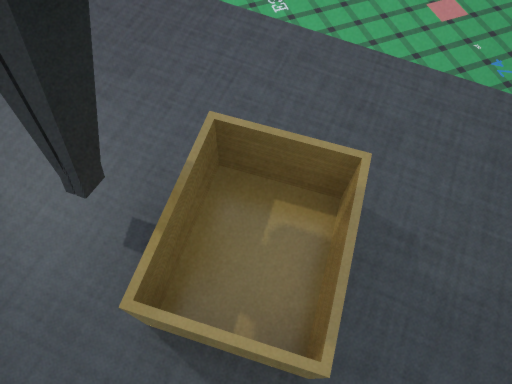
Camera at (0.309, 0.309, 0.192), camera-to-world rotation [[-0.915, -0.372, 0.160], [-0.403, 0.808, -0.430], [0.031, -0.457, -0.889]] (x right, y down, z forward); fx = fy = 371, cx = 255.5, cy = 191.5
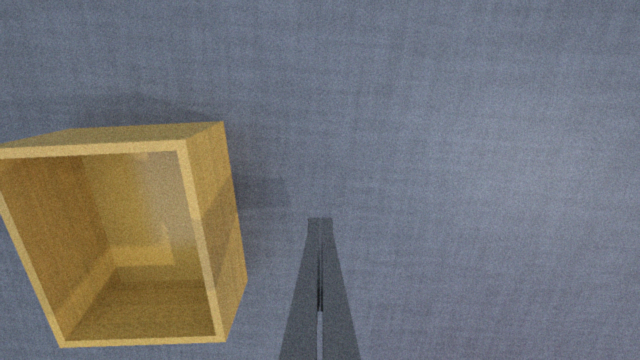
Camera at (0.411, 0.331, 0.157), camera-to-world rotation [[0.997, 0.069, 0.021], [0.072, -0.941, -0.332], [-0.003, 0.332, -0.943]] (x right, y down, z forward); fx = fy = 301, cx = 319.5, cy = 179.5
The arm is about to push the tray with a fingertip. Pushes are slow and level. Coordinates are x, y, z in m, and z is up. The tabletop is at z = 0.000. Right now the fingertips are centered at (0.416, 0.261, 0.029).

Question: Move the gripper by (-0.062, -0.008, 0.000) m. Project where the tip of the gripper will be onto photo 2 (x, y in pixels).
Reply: (191, 236)

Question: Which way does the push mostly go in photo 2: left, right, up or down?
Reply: left

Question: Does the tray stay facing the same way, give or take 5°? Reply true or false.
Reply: true
